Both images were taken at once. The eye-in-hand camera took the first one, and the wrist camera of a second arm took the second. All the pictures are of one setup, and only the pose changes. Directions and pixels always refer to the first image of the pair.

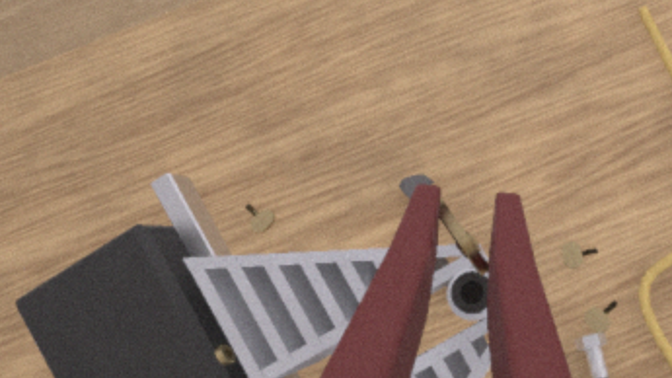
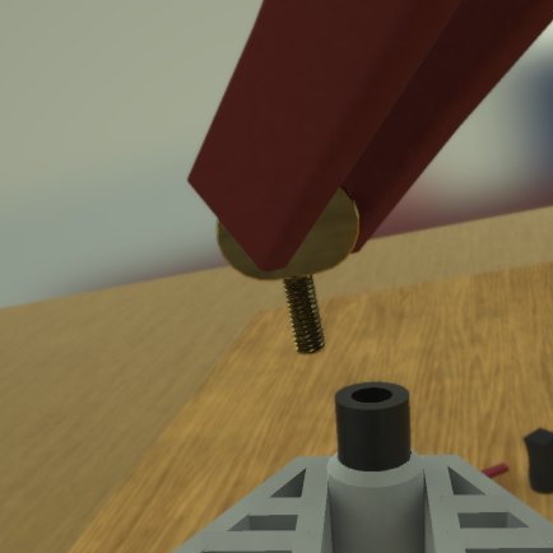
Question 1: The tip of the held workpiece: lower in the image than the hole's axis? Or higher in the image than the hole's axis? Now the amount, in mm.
Higher, 8.6 mm
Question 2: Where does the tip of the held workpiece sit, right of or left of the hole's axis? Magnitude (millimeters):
0.0 mm
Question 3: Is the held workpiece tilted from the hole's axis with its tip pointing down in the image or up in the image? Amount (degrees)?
Down, 4°
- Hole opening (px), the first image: (472, 292)
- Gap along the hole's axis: 4.8 mm

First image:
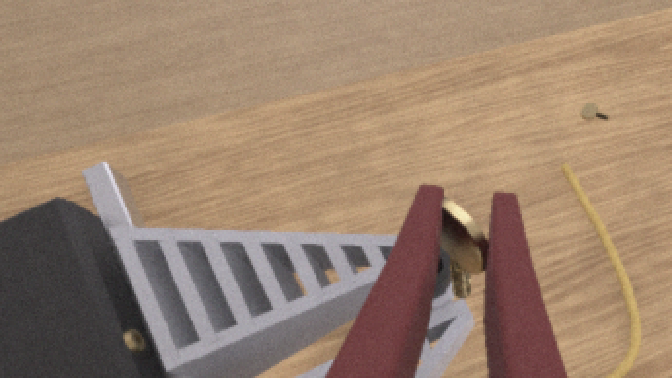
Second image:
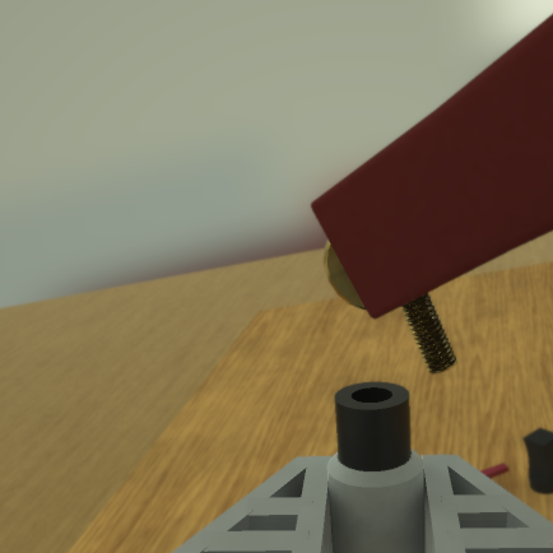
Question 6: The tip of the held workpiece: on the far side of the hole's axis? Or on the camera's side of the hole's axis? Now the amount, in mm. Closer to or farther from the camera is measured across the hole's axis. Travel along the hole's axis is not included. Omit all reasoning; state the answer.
Camera's side, 5.7 mm
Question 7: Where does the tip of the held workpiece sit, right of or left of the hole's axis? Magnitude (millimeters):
Right, 7.2 mm
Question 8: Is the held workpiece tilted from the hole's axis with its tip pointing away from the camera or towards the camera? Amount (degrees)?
Towards, 18°
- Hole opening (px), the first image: (431, 264)
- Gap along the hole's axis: 2.5 mm

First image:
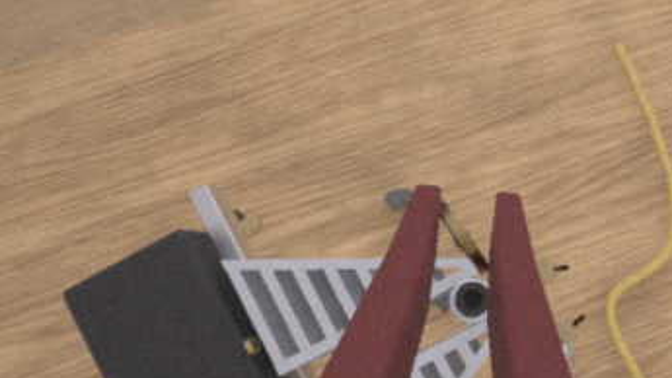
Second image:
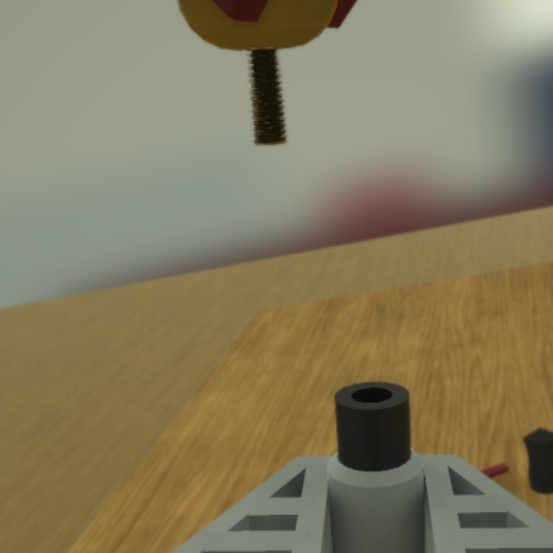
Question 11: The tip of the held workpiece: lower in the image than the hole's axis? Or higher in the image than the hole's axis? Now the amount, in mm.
Higher, 10.2 mm
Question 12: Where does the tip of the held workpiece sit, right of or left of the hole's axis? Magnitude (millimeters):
Left, 2.5 mm
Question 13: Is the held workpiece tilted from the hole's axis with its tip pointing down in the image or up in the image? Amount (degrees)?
Up, 3°
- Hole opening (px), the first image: (472, 298)
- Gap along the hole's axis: 30.1 mm

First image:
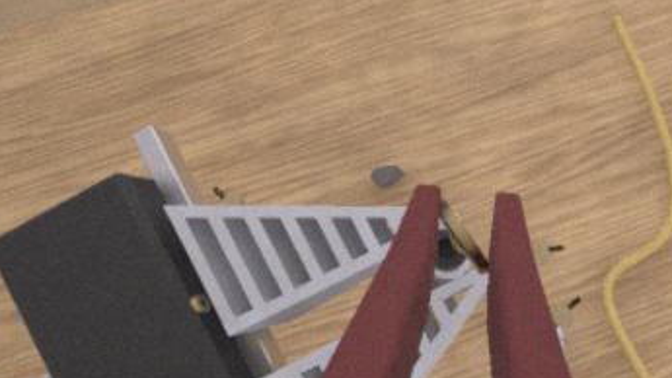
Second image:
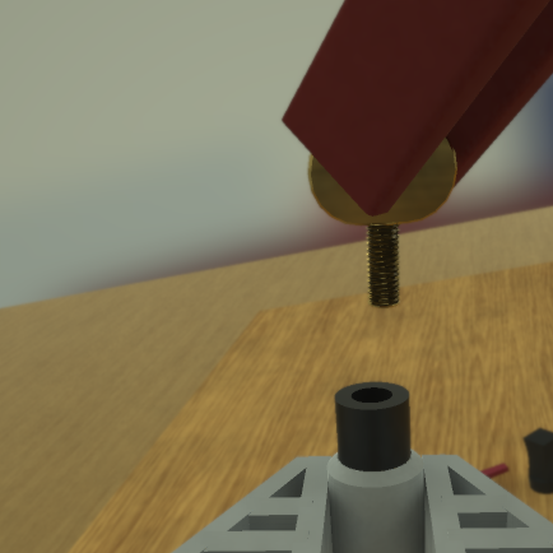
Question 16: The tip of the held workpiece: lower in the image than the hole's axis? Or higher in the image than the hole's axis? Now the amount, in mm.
Lower, 0.4 mm
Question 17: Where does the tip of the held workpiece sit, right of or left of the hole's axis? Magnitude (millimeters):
Right, 3.3 mm
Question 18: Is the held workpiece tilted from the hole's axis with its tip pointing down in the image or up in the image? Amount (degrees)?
Up, 2°
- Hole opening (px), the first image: (446, 248)
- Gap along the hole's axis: 10.8 mm

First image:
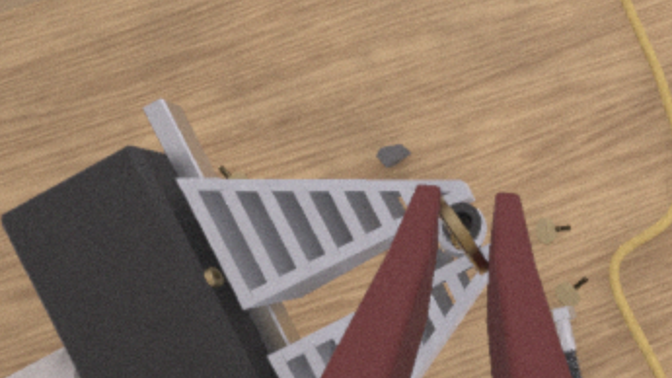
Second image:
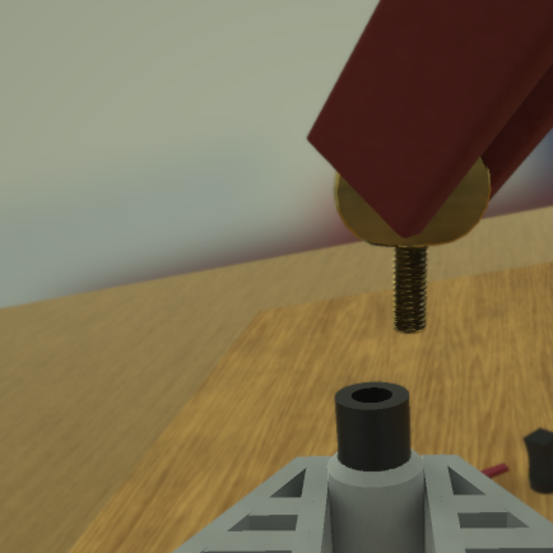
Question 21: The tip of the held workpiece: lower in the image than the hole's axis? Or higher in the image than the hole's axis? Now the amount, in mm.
Lower, 5.4 mm
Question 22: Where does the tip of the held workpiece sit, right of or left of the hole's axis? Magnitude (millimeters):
Left, 0.2 mm
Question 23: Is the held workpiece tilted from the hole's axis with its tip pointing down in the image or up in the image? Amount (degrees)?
Up, 3°
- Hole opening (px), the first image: (461, 222)
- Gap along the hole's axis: 9.1 mm
